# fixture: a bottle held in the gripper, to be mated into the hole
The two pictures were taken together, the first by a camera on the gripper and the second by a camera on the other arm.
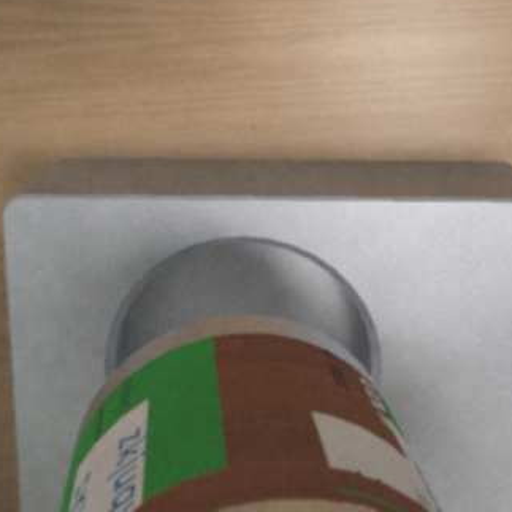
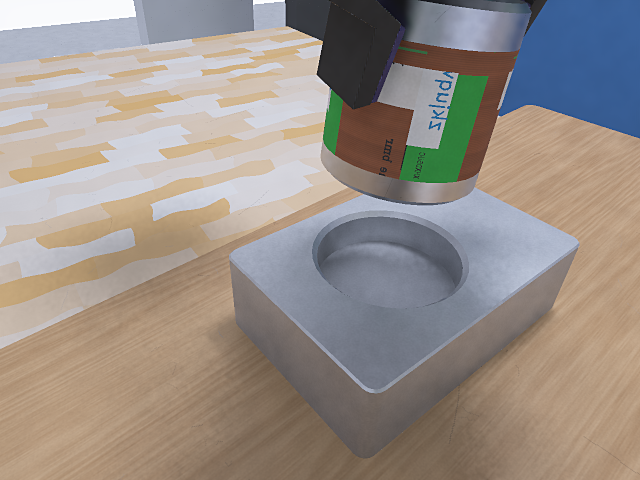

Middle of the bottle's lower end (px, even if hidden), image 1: (236,458)
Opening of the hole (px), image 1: (243,369)
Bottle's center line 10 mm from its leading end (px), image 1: (241,498)
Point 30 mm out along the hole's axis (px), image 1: (236,454)
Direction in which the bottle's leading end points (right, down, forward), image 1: [-0.13, -0.18, 0.98]
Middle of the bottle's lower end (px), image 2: (395,171)
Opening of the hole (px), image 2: (389,253)
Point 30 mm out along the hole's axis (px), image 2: (399,186)
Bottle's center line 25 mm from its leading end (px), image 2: (412,100)
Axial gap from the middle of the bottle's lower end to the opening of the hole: 34.9 mm
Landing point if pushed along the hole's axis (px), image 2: (385,249)
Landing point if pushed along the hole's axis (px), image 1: (243,358)
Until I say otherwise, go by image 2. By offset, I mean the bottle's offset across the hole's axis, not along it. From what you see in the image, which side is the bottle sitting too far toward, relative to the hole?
The left
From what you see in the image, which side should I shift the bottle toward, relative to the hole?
The right
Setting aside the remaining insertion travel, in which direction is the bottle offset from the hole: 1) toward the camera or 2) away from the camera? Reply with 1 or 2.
2
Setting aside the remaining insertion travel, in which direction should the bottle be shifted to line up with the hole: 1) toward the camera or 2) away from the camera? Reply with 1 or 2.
1
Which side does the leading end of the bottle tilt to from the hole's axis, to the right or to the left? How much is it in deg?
Left, 5°
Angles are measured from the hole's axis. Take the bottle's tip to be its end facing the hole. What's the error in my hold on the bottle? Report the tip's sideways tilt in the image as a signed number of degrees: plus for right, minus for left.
-5°
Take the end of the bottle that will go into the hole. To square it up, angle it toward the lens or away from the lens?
Away from the lens
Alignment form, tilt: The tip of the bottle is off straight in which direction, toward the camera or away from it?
The tip is off straight by 6° toward the camera.
